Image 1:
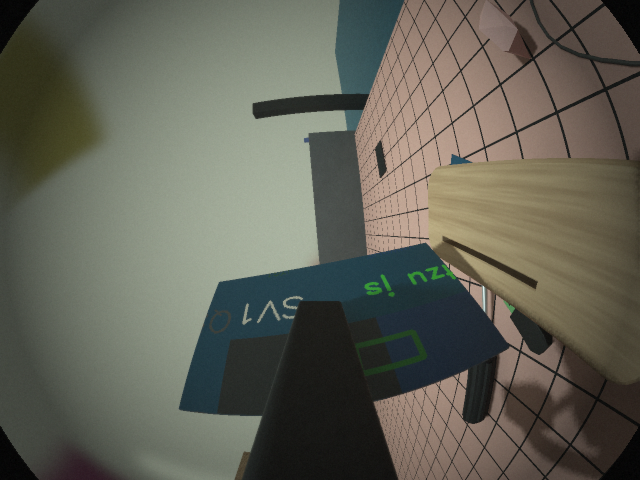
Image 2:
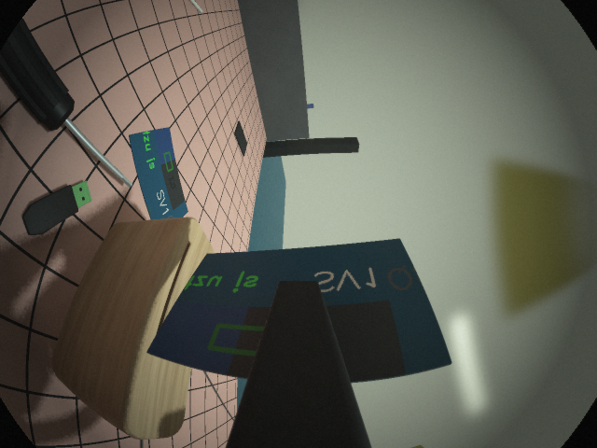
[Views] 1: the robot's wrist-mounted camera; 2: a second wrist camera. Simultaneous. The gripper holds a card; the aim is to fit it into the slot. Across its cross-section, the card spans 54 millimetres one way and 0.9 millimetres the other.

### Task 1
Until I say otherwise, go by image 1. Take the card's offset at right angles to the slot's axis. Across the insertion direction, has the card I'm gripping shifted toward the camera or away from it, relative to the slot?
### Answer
It has shifted toward the camera.
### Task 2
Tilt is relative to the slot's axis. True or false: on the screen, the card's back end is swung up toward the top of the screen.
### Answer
False
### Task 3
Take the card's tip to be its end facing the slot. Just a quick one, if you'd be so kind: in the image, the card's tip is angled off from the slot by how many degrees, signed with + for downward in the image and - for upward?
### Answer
-6°
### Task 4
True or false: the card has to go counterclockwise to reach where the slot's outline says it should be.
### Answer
True.
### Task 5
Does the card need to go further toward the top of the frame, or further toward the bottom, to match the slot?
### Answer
Further toward the top
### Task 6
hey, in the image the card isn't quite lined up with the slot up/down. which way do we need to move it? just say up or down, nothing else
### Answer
up
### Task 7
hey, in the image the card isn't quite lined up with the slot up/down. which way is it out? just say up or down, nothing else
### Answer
down
